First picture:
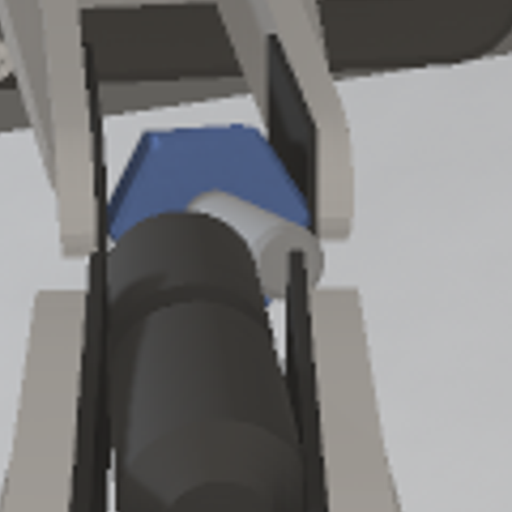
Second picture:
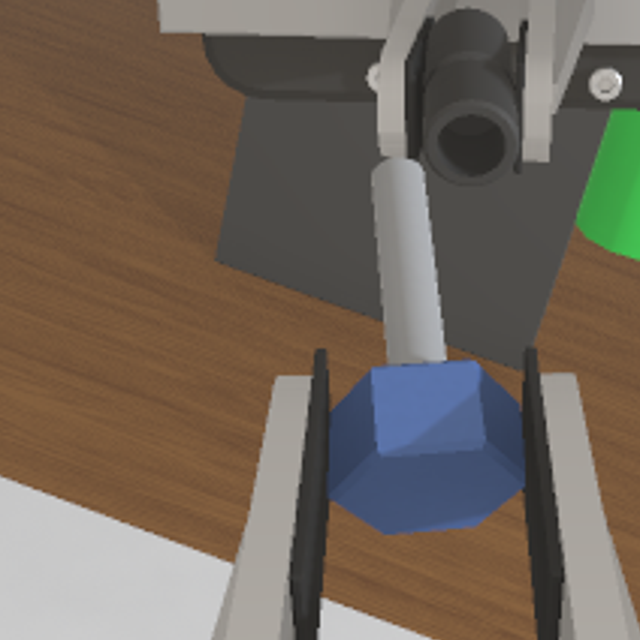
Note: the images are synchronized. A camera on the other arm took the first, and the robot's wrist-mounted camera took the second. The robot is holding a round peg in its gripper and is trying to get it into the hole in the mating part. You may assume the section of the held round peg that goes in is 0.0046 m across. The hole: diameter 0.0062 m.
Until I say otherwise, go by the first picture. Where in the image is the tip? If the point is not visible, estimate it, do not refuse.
(288, 263)
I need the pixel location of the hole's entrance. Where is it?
(179, 278)
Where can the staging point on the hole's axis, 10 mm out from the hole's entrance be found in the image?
(167, 203)
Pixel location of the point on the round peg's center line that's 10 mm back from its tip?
(253, 244)
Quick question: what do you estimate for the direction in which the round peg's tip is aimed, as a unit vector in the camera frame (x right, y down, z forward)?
[0.21, 0.06, -0.98]
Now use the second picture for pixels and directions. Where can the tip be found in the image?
(397, 171)
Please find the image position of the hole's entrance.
(471, 146)
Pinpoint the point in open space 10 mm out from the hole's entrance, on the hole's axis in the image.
(473, 202)
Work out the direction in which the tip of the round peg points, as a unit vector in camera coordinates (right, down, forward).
[-0.12, -0.79, 0.59]
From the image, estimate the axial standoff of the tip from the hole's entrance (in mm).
3.0
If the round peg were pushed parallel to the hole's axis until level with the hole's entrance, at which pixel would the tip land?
(398, 155)
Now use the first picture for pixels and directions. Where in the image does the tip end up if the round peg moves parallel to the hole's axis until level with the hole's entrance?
(295, 287)
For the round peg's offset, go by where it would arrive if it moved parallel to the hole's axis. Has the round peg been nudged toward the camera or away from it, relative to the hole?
Away from it
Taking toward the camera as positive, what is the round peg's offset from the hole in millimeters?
-2.1 mm
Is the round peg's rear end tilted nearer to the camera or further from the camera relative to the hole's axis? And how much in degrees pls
18° further
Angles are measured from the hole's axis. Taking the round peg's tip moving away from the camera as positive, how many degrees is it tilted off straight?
-18°
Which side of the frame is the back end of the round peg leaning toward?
Left
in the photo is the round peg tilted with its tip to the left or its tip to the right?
right
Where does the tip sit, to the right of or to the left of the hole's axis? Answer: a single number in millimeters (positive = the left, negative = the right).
-6.2
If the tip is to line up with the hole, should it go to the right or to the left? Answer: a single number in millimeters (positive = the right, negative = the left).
-6.2
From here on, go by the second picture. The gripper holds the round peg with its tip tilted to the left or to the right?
The tip is tilted to the left.
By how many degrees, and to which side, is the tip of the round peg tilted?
6° to the left
